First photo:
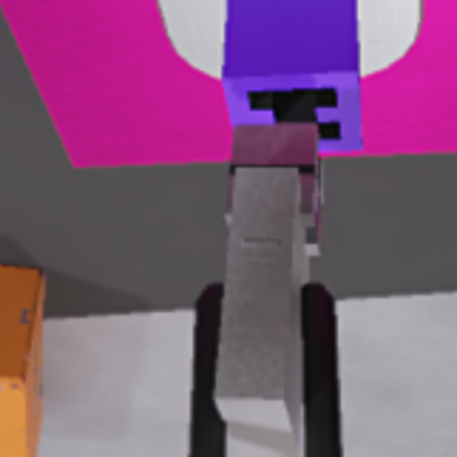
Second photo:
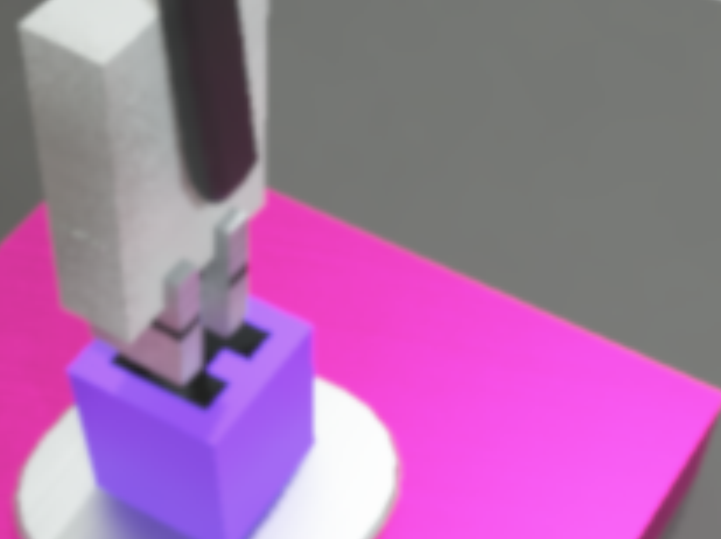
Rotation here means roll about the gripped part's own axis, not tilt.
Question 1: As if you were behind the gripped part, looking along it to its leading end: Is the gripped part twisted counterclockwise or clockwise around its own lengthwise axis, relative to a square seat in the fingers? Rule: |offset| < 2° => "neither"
counterclockwise
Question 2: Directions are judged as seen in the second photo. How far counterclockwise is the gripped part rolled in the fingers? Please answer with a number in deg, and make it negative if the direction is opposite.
+6.2
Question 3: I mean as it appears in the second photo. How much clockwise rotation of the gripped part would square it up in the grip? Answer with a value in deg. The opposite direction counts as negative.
+6.2
